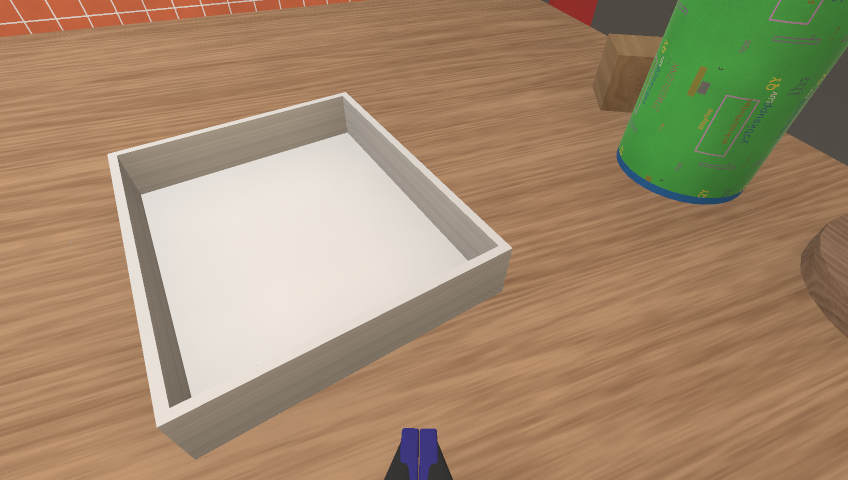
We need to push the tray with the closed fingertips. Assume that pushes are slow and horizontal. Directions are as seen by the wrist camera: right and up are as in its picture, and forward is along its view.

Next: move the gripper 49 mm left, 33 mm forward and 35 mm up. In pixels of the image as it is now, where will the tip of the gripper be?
(302, 318)

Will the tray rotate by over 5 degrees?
Yes.

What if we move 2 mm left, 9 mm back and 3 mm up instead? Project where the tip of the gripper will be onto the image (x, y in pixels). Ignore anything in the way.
(411, 443)

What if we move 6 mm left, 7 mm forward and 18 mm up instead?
(401, 380)
